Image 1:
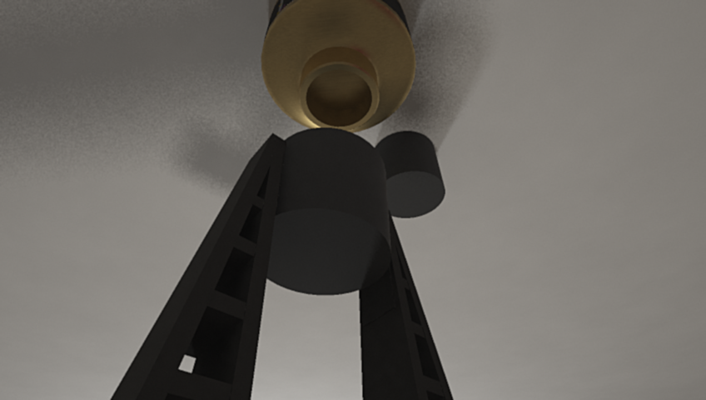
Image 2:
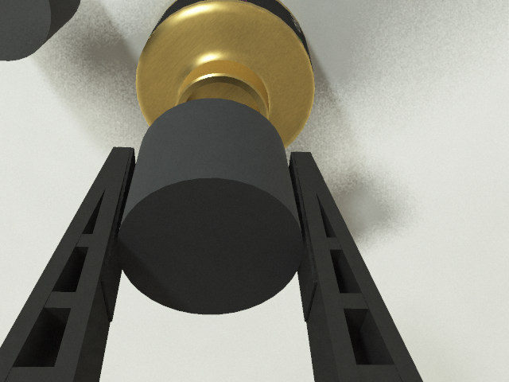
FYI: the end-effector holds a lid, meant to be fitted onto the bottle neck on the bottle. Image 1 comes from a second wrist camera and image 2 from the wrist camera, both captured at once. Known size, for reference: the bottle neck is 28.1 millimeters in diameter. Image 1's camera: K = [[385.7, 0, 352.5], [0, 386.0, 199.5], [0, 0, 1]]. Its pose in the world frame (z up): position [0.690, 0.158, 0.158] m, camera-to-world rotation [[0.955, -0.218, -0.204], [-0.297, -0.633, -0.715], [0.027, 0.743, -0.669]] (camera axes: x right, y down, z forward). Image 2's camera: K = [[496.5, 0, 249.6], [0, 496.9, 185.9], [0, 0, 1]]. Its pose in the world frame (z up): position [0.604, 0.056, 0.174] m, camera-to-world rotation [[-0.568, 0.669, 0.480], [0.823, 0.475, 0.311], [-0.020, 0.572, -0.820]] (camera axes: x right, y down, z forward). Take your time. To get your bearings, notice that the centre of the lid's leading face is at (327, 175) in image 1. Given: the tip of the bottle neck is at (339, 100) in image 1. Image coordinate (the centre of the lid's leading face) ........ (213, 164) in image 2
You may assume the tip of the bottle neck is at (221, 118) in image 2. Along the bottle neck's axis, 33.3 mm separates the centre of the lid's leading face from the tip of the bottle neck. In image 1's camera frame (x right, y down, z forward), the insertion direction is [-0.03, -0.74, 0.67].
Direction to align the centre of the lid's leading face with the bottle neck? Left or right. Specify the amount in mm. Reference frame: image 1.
Right, 3.4 mm

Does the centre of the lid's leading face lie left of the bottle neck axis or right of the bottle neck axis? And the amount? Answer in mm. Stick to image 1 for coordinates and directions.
Left, 3.4 mm
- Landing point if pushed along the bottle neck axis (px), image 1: (329, 109)

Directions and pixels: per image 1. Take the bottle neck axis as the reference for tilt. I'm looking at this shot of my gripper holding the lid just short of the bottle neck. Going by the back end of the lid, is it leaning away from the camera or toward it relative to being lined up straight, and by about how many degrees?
Toward the camera, 3.1°

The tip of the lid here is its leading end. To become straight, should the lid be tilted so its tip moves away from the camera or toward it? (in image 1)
It should be tilted so its tip moves toward the camera.
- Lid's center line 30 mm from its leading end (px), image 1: (320, 256)
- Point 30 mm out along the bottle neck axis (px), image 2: (213, 175)

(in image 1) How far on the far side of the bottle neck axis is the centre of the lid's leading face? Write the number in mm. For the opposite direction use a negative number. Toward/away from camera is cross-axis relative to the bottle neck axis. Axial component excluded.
4.0
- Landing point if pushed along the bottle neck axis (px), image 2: (222, 102)
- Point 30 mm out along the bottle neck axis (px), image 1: (339, 157)
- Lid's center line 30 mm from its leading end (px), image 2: (211, 253)
